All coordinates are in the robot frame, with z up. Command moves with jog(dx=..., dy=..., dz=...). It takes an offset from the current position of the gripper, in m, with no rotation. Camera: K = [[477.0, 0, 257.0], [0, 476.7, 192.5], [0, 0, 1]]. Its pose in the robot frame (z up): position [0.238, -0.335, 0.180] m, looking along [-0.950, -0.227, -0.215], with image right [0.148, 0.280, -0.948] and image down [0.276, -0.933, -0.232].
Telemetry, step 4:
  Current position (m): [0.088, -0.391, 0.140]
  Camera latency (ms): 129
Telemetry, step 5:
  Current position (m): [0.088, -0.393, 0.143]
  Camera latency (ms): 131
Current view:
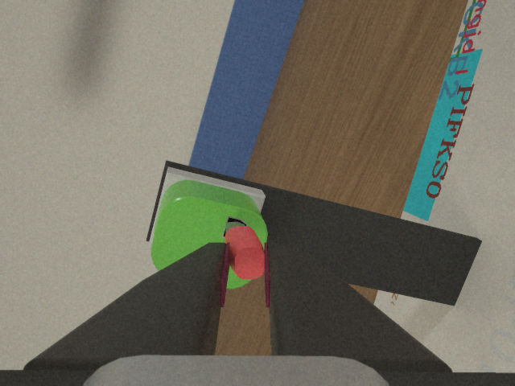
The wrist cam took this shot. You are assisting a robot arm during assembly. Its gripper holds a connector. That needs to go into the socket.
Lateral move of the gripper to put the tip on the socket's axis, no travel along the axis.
jog(dx=0.000, dy=-0.001, dz=-0.001)
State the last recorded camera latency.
131 ms
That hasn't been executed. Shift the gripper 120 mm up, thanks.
jog(dx=0.000, dy=0.000, dz=0.120)
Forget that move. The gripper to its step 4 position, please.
jog(dx=0.000, dy=0.002, dz=-0.003)
